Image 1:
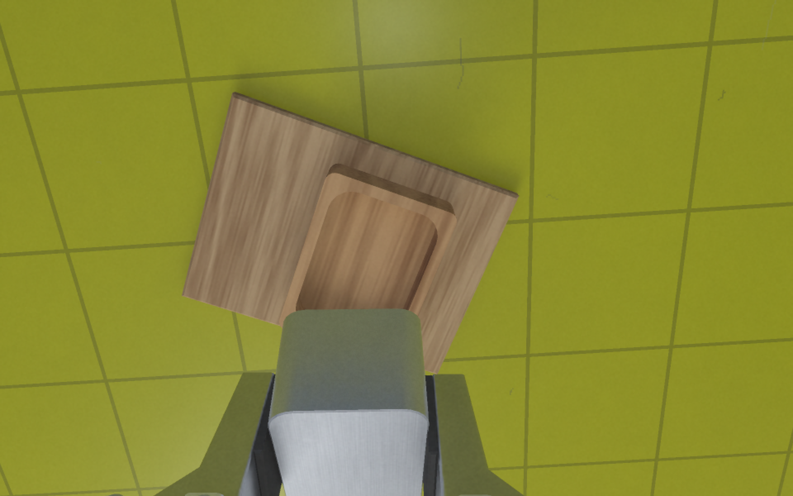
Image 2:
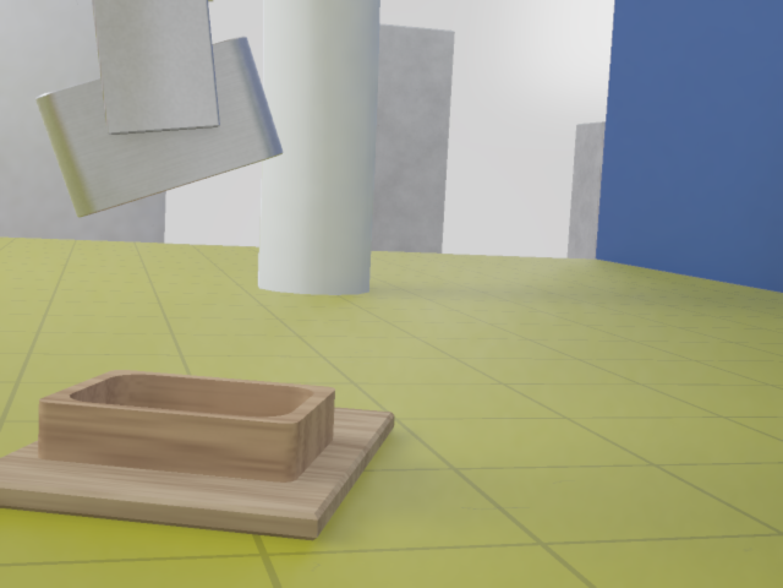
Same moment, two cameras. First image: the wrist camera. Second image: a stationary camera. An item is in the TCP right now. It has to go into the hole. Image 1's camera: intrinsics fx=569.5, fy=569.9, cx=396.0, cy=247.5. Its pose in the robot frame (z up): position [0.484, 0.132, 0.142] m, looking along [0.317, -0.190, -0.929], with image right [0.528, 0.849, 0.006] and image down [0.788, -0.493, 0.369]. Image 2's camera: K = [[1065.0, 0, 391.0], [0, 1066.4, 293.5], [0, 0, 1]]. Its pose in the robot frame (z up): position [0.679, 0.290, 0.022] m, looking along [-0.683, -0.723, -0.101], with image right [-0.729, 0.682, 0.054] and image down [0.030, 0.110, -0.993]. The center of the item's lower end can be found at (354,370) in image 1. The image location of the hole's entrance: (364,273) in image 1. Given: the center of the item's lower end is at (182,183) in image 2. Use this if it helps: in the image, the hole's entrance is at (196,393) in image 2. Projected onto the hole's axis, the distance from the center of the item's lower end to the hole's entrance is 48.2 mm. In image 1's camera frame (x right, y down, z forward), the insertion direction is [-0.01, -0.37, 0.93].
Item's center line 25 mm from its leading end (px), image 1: (352,464)
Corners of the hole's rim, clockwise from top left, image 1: (335,184), (445,222), (390,353), (290,322)
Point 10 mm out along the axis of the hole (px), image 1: (363,287)
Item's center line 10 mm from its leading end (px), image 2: (167,140)
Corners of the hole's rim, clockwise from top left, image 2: (56,399), (123,372), (320,388), (283,419)
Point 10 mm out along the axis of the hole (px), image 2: (197,351)
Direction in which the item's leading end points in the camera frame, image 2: [0.29, 0.94, 0.19]
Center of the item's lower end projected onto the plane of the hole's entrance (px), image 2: (175,393)
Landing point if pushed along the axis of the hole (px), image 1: (363,287)

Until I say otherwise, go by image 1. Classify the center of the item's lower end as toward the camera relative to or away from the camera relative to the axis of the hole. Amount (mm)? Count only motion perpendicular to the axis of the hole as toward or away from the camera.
Away, 4.8 mm

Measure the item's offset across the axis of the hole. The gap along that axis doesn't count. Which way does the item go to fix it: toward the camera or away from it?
Toward the camera, 4.8 mm.

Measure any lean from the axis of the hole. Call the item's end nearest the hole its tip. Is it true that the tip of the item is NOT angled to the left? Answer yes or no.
no

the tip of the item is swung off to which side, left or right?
left

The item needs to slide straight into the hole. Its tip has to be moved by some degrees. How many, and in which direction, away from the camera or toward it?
20 degrees, away from the camera.

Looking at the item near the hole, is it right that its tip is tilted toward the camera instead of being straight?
Yes

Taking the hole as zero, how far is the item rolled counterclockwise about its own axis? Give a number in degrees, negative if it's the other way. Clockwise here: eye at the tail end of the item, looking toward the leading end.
19

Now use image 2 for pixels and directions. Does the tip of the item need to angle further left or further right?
Further left

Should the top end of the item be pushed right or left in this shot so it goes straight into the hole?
Right.
